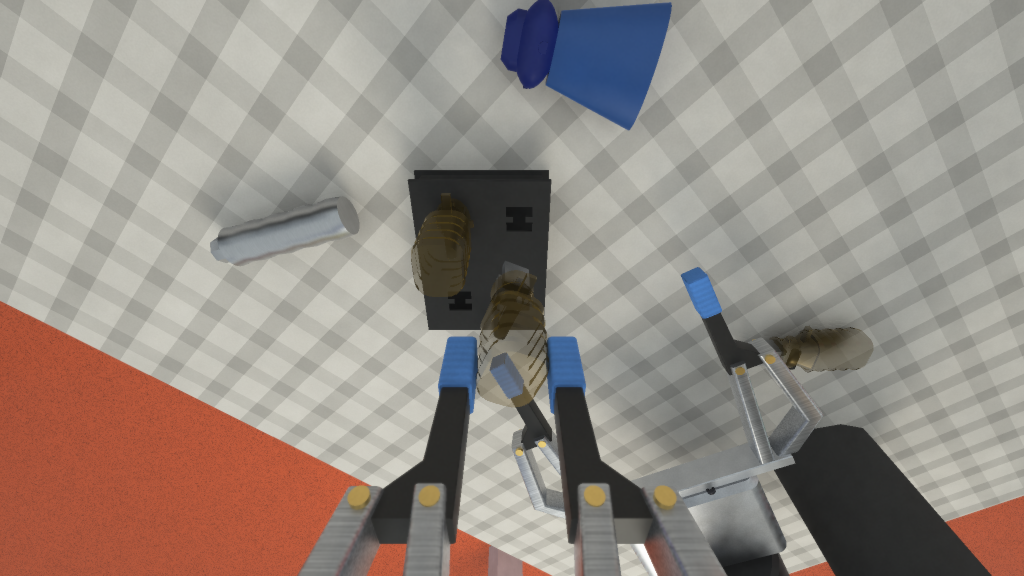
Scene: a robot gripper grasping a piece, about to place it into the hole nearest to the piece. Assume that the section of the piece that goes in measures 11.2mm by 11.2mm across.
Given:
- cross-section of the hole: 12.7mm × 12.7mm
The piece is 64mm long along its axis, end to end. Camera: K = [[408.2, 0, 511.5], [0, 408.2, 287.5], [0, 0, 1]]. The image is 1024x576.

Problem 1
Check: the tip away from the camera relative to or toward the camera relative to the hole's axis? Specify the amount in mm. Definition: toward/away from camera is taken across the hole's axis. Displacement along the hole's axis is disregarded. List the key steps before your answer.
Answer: Tip at (511, 274), hole at (519, 219)
Gap along the axis ≈ 29.5 mm
Pushed straight in, it lands at (511, 244)
Its miss has a component of 24.7 px away from the camera
Scale that way ≈ 1.85 px/mm
Offset = 24.7 / 1.85 = 13.4 mm
Answer: away, 13.4 mm
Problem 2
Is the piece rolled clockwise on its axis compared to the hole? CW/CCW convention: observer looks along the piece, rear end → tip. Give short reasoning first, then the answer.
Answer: Across its tip, its midline runs from (500, 270) to (522, 278)
Matched to the hole, that would run from (500, 274) to (523, 274)
So it's rolled about 23° clockwise
Answer: yes
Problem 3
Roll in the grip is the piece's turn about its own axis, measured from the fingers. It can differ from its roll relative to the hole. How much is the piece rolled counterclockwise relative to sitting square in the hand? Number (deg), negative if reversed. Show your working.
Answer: Across its tip, its midline runs from (500, 270) to (522, 278)
Square in the fingers, that would run from (500, 274) to (523, 274)
So it's rolled about 23° clockwise
Answer: -23
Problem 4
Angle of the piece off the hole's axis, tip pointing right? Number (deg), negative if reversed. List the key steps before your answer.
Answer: Tip at (511, 274)
50 mm back along its center line: (511, 349)
If it were straight, that would be at (511, 349)
The difference has a component of 0.0 px right
At about 2.94 px/mm, that's 0.0 / 2.94 = 0.0 mm
Its rear end leans asin(0.0 / 50) = 0° that way
Answer: 0
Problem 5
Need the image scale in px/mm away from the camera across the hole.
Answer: 1.9
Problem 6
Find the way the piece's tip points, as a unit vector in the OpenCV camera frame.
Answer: [0.00, -0.54, 0.84]
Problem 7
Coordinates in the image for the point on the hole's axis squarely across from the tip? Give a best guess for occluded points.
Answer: (520, 247)
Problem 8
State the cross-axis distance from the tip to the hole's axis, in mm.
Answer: 13.9 mm
